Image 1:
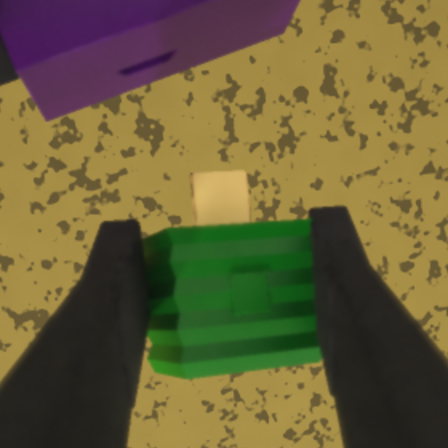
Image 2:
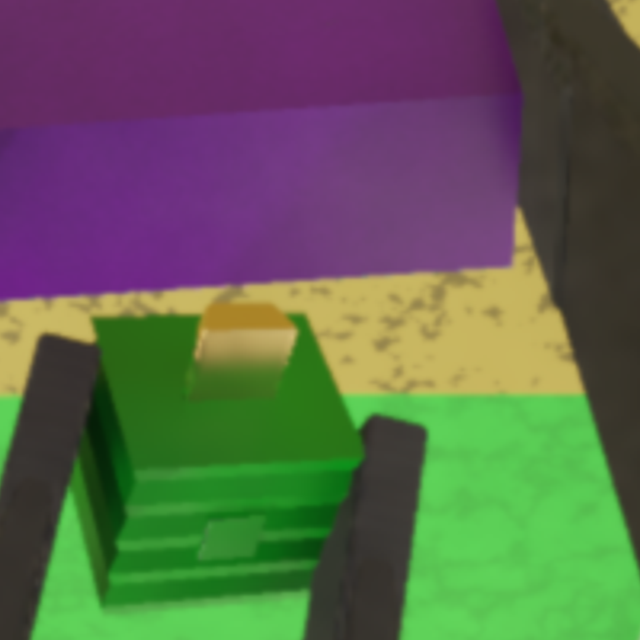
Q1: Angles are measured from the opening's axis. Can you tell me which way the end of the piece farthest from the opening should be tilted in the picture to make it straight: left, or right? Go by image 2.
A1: Right

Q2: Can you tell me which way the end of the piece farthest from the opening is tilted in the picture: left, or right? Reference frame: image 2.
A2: Left

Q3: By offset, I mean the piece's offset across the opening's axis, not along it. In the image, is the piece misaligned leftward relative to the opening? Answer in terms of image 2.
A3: No

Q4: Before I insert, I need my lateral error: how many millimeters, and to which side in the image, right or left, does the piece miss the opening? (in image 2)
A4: 3.7 mm, right

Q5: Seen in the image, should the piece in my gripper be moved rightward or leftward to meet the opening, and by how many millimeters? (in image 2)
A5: Leftward, 3.7 mm
